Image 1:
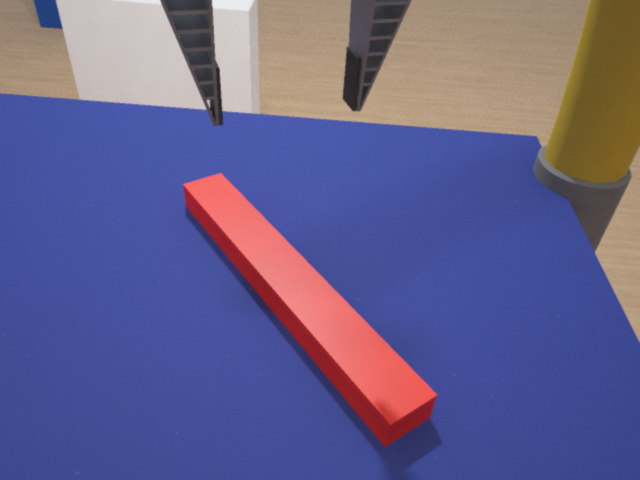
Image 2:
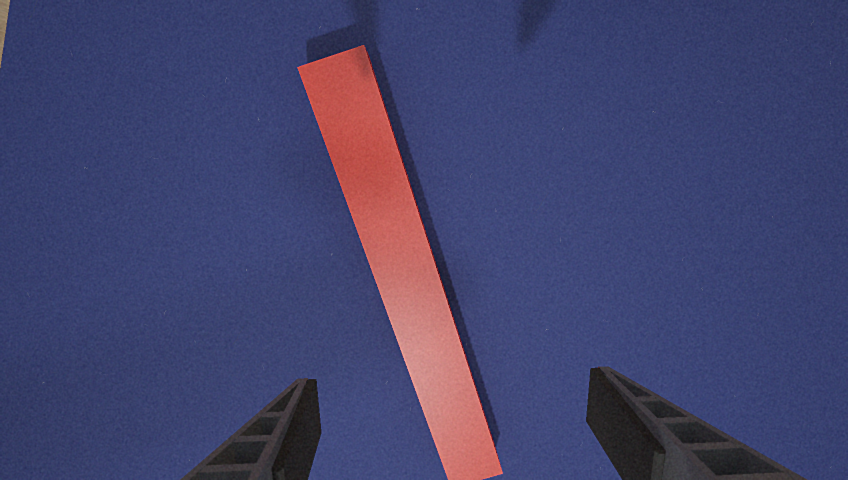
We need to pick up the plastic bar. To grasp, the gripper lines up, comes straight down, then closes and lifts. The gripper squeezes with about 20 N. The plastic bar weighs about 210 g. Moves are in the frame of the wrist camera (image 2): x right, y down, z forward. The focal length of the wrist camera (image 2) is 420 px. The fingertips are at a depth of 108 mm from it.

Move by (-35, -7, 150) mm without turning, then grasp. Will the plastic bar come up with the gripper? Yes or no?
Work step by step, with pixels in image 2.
Open fingertips: (322, 298) and (435, 294)
Their height above the table: 14 mm
Way in: a finger hits the plastic bar at (437, 288).
Answer: No
